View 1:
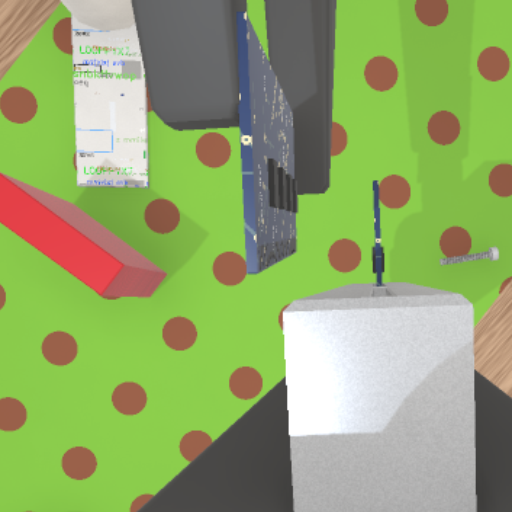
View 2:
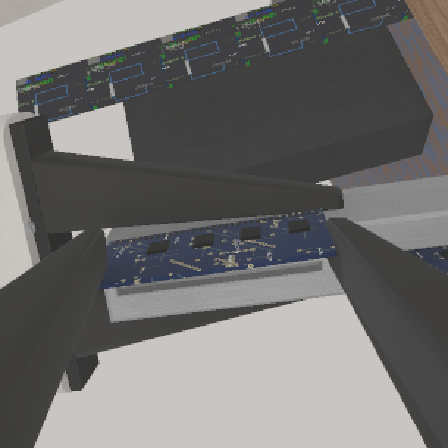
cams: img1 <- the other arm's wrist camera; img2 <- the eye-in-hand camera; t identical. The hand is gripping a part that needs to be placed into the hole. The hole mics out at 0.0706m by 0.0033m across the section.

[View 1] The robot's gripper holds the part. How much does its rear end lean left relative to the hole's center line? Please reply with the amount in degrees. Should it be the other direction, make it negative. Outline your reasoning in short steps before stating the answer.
Leading end at [279, 260]
30 mm back along its center line: [273, 102]
If it were straight, that would be at [270, 106]
The difference has a component of 4.6 px right
At about 5.16 px/mm, that's 4.6 / 5.16 = 0.9 mm
Its rear end leans asin(0.9 / 30) = 2° that way, so its leading end points left
So: -2
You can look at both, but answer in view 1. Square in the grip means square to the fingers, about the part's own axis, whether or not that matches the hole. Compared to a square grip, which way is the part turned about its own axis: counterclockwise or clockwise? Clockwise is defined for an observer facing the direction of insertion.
counterclockwise
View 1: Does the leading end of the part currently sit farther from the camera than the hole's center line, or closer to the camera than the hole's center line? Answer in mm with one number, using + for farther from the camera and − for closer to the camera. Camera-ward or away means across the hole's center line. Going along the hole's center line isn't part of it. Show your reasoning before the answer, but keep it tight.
View 1: leading end at [279, 260], hole at [380, 290]
View 2: leading end at [213, 227], hole at [217, 279]
Let g be the gap along the axis, d the offset away from view 1's camera, and s the offset to the right in view 1
s ≈ -20.3 mm
In view 1 it looks 6.9 mm out along the axis: 1.0 g + 0.02 d = 6.9
In view 2 it looks -0.8 mm across the axis (right is positive): 0.99 d + 0.17 s = -0.8
Solving: g = 6.8 mm, d = 2.7 mm
So: 2.7
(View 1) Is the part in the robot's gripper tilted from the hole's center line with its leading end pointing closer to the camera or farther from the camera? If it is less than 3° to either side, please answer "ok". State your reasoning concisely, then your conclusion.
If it were straight, the part would be seen about 92° from end-on
It's seen about 87° from end-on
Its rear end leans 92 - 87 = 5° closer to the camera, so its leading end points farther from the camera
So: farther
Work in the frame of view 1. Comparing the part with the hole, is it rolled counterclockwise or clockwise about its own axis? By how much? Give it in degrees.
3° counterclockwise
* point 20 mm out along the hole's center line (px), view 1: [377, 188]
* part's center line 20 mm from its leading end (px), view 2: [208, 251]
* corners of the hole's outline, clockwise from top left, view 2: [115, 287], [321, 261], [322, 270], [117, 296]
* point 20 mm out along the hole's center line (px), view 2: [219, 304]
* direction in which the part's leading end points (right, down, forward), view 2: [0.10, -0.33, 0.94]
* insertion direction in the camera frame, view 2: [0.02, -0.29, 0.96]
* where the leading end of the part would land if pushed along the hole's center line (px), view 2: [213, 221]
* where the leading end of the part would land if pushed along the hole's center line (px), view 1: [281, 294]
